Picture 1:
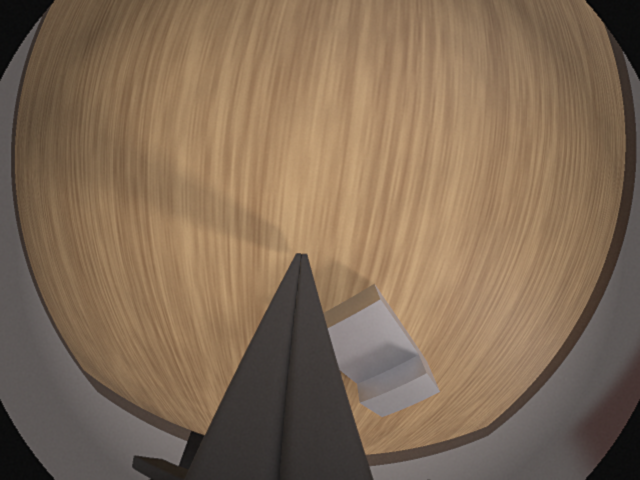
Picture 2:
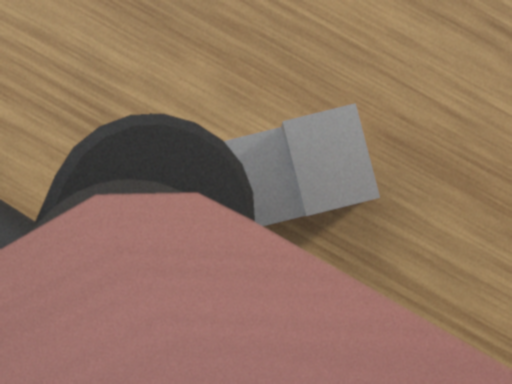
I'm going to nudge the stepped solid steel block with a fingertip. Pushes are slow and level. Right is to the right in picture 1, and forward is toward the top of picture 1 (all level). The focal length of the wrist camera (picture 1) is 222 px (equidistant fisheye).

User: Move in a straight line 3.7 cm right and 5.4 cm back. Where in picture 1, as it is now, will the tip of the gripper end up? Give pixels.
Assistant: (360, 331)

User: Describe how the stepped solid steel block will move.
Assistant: It slides along with almost no turn.
